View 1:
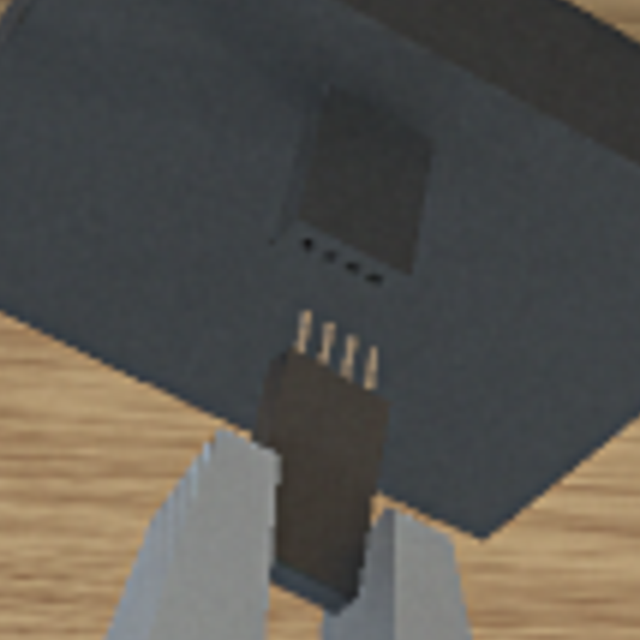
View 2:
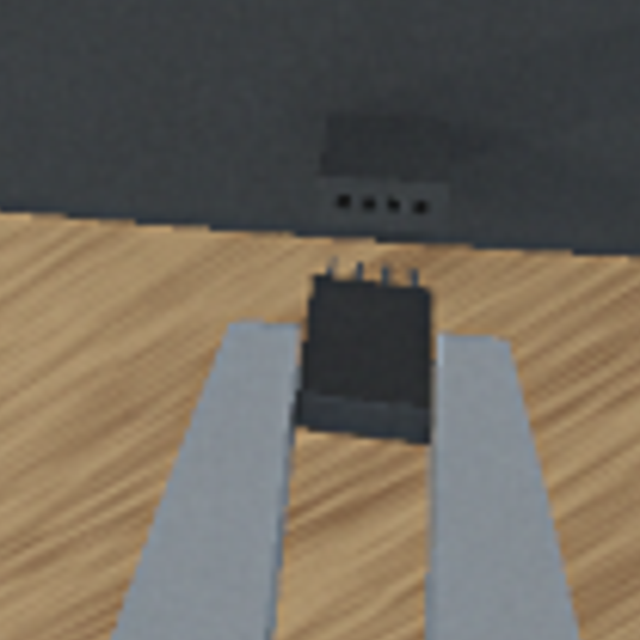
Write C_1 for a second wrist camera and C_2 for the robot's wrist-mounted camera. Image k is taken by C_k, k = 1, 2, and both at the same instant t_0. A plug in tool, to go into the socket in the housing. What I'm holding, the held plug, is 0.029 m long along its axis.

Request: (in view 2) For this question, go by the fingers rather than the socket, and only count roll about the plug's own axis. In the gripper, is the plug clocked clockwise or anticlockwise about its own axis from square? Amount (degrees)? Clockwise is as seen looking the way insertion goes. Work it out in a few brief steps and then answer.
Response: Across its tip, its midline runs from (328, 262) to (417, 273)
Square in the fingers, that would run from (328, 264) to (417, 270)
So it's rolled about 4° clockwise
=> clockwise, 4°
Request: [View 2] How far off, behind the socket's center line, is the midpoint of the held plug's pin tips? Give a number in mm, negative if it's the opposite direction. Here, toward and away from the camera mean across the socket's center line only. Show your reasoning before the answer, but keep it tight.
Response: View 2: tip at (373, 267), socket at (381, 205)
View 1: tip at (339, 332), socket at (341, 262)
Let g be the gap along the axis, d the offset away from view 2's camera, and s the offset to the right in view 2
s ≈ -0.3 mm
In view 2 it looks 6.0 mm out along the axis: 0.36 g + 0.93 d = 6.0
In view 1 it looks 6.4 mm out along the axis: 0.74 g - 0.62 d - 0.26 s = 6.4
Solving: g = 10.5 mm, d = 2.4 mm
=> 2.4
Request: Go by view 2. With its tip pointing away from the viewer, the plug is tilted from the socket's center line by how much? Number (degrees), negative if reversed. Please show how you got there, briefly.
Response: Tip at (373, 267)
20 mm back along its center line: (366, 369)
If it were straight, that would be at (364, 359)
The difference has a component of 9.3 px away from the viewer
At about 10.51 px/mm, that's 9.3 / 10.51 = 0.9 mm
Its tail end leans asin(0.9 / 20) = 3° that way, so its tip points toward the viewer
=> -3
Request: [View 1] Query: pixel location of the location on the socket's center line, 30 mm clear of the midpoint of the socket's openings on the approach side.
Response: (288, 510)
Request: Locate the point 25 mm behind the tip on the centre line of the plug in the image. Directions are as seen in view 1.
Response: (298, 545)
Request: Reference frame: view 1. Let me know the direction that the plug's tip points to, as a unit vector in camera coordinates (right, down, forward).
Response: [0.13, -0.61, 0.78]
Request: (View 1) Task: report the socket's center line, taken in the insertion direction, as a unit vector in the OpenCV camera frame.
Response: [0.14, -0.64, 0.75]
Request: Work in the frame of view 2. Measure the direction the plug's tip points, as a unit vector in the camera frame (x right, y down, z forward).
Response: [-0.01, -0.25, 0.97]
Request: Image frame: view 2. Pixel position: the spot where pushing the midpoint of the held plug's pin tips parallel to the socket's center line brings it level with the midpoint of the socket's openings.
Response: (376, 226)
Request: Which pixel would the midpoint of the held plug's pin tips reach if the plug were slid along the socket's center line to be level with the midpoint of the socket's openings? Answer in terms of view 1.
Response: (356, 251)
